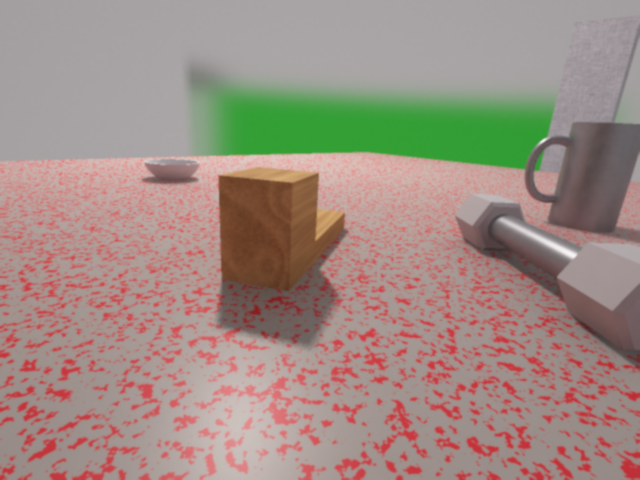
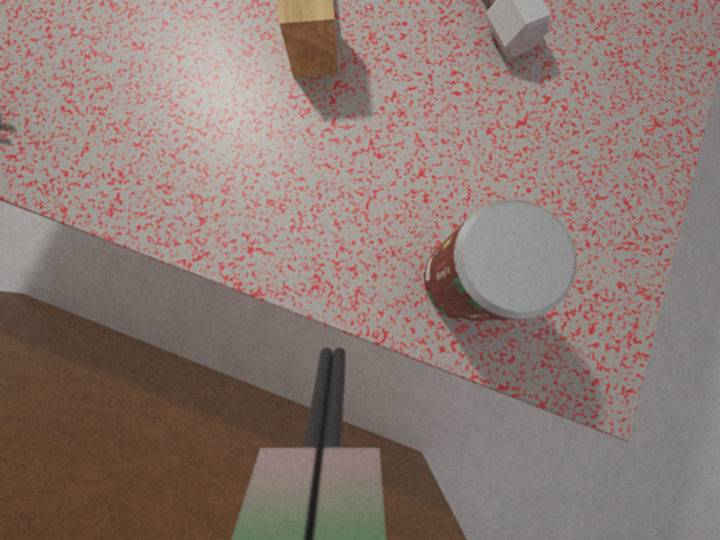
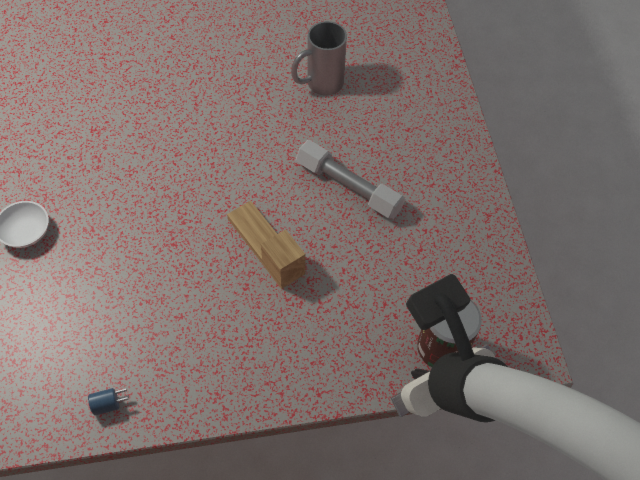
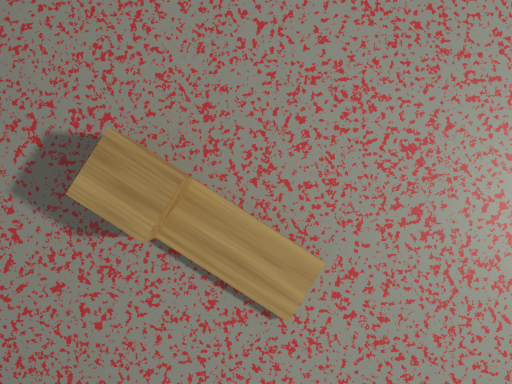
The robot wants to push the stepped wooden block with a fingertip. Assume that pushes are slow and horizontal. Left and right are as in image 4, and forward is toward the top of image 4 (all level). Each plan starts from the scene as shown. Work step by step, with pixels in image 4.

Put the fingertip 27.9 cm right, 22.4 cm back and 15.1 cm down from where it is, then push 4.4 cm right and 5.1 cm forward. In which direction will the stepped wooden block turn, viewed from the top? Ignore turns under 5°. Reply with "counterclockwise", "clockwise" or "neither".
Center of mass: (171, 207)
Path: (201, 303) to (269, 224)
Looking along the push, its line passes 5.3 cm right of the center of mass.
Pushing on the right turns it counterclockwise.
Answer: counterclockwise

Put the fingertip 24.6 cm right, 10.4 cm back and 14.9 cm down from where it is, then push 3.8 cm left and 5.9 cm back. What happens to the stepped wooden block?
Center of mass: (171, 207)
Path: (149, 116) to (90, 208)
Looking along the push, its line passes 4.5 cm right of the center of mass.
Pushing on the right turns it counterclockwise.
Answer: It slides, and turns counterclockwise by about 40° (seen from above).
